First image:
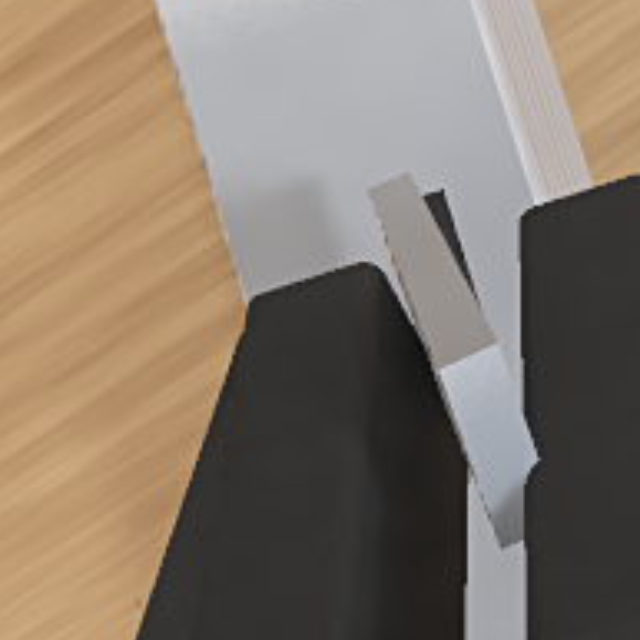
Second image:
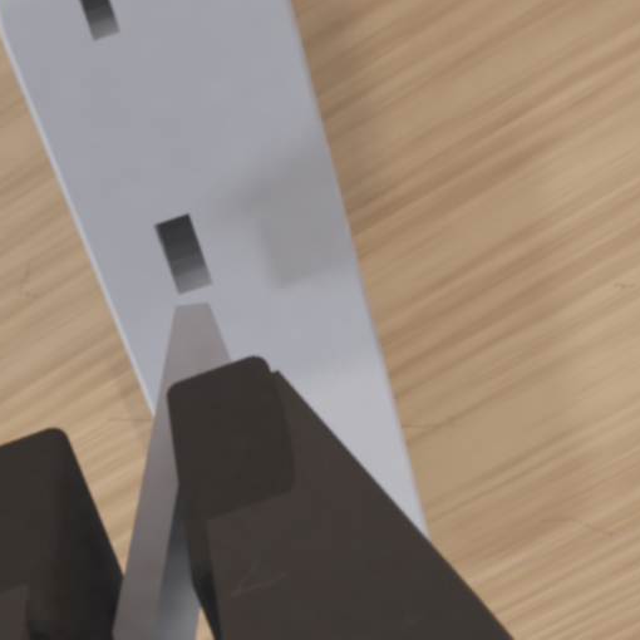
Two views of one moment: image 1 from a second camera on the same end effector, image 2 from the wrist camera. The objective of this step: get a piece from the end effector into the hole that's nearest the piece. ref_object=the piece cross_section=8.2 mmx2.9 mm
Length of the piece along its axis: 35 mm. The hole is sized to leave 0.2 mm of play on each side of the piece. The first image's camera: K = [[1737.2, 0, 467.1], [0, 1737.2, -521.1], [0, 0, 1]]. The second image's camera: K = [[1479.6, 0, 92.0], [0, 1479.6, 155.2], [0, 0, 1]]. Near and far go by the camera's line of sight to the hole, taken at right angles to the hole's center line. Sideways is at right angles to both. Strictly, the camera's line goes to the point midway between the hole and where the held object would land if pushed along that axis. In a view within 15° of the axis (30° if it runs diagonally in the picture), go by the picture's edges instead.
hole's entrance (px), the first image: (440, 256)
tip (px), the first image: (409, 242)
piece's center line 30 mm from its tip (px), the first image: (483, 408)
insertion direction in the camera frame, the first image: [0.17, 0.05, 0.98]
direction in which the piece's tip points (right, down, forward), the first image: [-0.15, 0.16, 0.98]
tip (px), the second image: (205, 337)
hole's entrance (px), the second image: (183, 254)
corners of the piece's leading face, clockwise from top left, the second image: (175, 305), (208, 302), (234, 368), (202, 371)
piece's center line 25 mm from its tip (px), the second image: (163, 588)
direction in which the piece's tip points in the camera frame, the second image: [0.18, -0.64, 0.75]
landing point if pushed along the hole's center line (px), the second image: (189, 285)
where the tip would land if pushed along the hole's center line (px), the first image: (430, 203)
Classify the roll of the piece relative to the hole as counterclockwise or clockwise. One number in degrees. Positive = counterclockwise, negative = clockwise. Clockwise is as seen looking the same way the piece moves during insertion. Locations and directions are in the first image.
2
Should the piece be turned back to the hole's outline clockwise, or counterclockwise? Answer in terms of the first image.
clockwise
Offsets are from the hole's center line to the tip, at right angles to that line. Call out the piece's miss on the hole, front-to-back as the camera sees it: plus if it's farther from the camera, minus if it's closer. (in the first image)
-2.9 mm
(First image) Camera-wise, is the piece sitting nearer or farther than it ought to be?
nearer
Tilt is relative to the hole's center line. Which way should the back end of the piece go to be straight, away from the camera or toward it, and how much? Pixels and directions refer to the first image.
Away from the camera, 15 degrees.
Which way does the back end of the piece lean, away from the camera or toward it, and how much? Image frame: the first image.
Toward the camera, 15 degrees.
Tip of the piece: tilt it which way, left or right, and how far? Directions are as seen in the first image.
13° to the right
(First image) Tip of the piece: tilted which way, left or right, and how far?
13° to the left
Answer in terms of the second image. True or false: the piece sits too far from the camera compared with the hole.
True
